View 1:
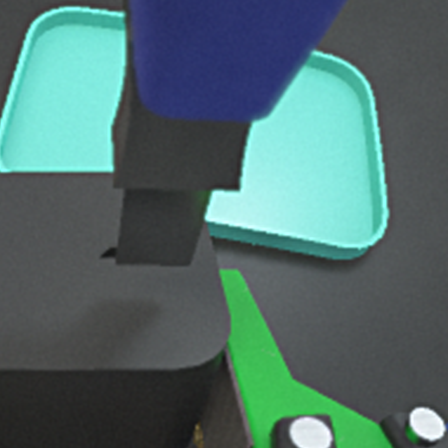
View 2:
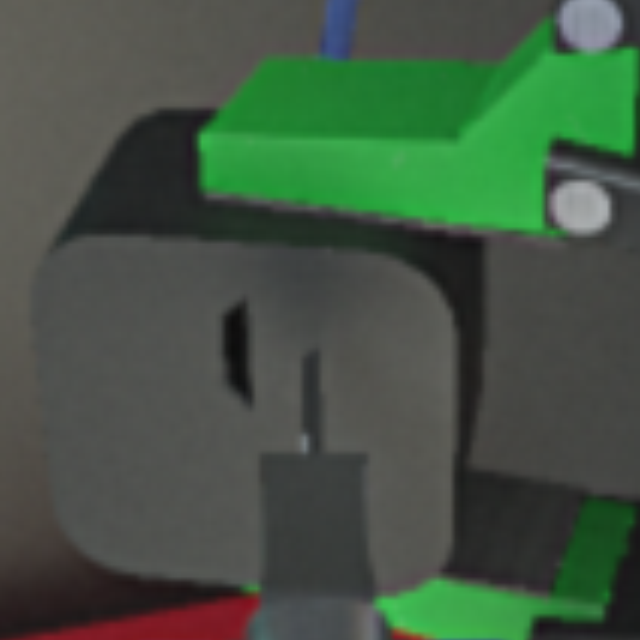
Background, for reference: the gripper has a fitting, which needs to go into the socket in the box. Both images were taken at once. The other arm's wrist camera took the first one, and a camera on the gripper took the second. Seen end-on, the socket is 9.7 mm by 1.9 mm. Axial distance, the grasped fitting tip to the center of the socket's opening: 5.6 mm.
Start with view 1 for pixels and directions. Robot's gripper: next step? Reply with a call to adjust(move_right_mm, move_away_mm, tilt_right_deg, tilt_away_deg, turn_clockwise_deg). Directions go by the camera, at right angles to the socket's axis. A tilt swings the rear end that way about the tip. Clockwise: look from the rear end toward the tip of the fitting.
adjust(-2.2, 7.1, -2, 11, -1)
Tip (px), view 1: (152, 260)
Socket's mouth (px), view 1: (135, 251)
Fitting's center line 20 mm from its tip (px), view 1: (179, 130)
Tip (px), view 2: (310, 389)
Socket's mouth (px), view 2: (234, 353)
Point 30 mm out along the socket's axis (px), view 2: (142, 580)
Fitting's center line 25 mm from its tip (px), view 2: (316, 591)
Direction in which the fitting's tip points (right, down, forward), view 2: [-0.01, -0.50, 0.87]
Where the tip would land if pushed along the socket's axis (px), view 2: (323, 352)
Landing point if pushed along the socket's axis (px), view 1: (147, 294)

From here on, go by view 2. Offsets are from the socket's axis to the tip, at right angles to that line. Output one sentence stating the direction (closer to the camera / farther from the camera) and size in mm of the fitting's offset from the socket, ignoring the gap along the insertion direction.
The fitting is 3.2 mm closer to the camera.

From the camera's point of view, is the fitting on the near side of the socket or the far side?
The near side.
